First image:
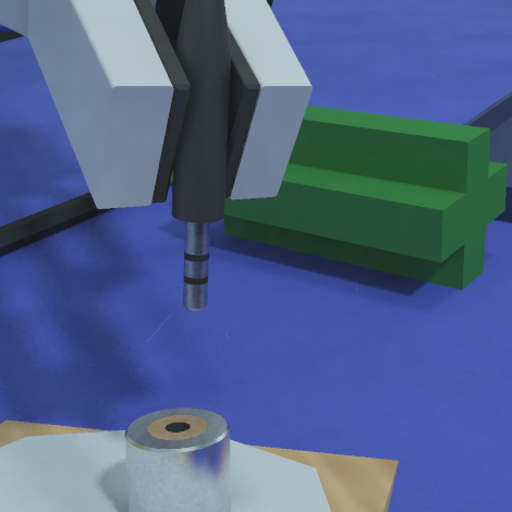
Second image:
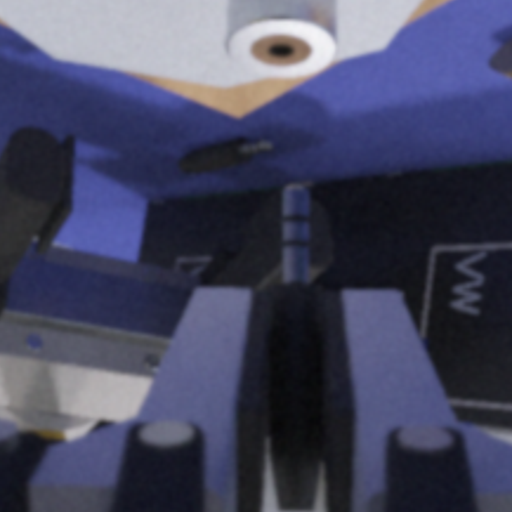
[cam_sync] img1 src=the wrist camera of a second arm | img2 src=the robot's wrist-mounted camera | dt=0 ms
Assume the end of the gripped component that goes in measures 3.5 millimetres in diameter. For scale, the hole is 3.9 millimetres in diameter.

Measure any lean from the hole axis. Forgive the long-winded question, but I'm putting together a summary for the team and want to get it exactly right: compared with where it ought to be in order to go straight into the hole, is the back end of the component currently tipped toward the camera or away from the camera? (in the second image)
Away
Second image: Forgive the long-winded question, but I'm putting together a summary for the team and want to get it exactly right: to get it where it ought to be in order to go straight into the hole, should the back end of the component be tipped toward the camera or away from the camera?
Toward
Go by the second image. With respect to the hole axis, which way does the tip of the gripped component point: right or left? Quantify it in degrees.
Left, 1.0 degrees
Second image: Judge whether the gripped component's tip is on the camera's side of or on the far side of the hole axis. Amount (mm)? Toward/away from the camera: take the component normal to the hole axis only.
Far side, 3.2 mm
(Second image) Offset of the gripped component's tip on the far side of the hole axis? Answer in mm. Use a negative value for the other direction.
3.2
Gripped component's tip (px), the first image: (194, 307)
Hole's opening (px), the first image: (177, 427)
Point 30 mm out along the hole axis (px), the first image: (170, 235)
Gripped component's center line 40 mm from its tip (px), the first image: (204, 24)
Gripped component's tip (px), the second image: (295, 187)
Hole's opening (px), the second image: (281, 50)
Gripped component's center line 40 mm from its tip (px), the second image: (296, 482)
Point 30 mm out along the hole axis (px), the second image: (277, 249)
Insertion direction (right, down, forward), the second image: [0.02, -0.95, 0.32]
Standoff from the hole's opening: 19.7 mm
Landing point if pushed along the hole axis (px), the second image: (297, 62)
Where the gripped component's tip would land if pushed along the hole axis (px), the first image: (198, 432)
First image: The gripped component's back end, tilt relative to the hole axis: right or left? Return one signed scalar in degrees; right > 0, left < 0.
3.2
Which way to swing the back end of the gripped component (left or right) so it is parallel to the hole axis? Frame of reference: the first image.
Left
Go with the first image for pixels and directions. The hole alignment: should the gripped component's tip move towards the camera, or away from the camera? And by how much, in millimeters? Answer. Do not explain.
Away, 2.4 mm
